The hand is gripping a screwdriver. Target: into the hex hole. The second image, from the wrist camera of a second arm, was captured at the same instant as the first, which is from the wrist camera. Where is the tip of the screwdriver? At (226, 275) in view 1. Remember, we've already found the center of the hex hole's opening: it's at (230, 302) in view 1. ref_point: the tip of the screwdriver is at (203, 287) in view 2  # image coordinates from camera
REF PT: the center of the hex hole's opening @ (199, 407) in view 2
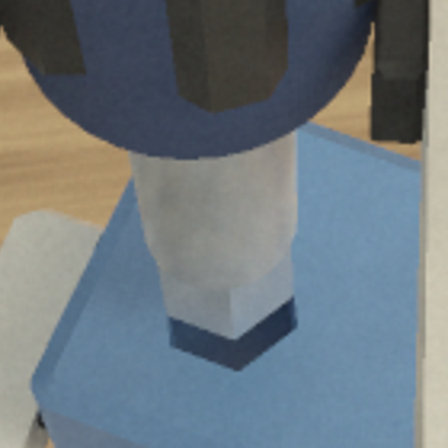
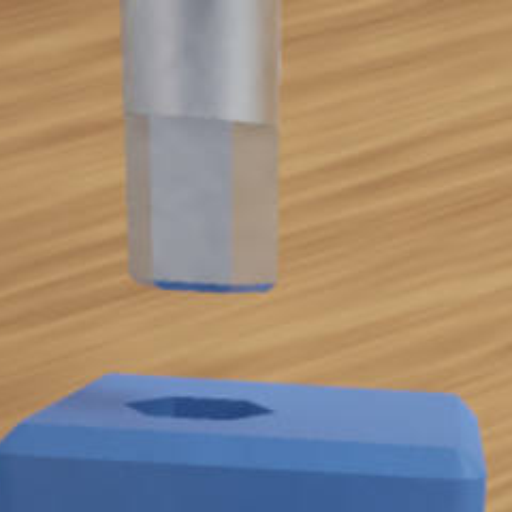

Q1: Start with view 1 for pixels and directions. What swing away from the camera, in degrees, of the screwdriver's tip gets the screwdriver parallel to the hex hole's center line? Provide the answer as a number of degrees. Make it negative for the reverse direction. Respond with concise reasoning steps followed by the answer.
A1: If it were straight, the screwdriver would be seen about 21° from end-on
It's seen about 21° from end-on
Its back end leans 21 - 21 = 0°
=> 0
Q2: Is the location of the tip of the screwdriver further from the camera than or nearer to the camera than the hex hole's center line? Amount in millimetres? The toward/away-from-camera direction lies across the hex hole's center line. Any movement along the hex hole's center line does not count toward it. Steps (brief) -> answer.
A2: View 1: tip at (226, 275), hex hole at (230, 302)
View 2: tip at (203, 287), hex hole at (199, 407)
Let g be the gap along the axis, d the offset away from view 1's camera, and s the offset to the right in view 1
s ≈ -0.1 mm
In view 1 it looks 1.8 mm out along the axis: 0.34 g + 0.94 d = 1.8
In view 2 it looks 7.6 mm out along the axis: 0.99 g + 0.15 d + 0.05 s = 7.6
Solving: g = 7.8 mm, d = -0.9 mm
=> Nearer, 0.9 mm
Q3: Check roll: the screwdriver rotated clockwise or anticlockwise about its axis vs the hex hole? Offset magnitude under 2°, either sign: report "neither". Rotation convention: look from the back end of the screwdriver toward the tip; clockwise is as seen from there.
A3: neither
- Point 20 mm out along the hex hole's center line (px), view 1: (218, 190)
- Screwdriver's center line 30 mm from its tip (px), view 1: (205, 75)
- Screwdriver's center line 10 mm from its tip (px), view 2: (202, 121)
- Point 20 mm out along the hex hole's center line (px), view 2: (197, 84)
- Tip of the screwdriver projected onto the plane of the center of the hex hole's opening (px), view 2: (203, 410)
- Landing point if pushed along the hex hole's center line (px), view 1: (230, 315)
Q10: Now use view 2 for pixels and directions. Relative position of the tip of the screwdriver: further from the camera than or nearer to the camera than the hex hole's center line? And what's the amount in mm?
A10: Nearer, 0.9 mm
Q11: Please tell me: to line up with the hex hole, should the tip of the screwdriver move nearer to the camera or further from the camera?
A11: Further
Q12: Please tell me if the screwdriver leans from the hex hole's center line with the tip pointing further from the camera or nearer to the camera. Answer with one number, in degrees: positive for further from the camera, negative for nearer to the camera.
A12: 0
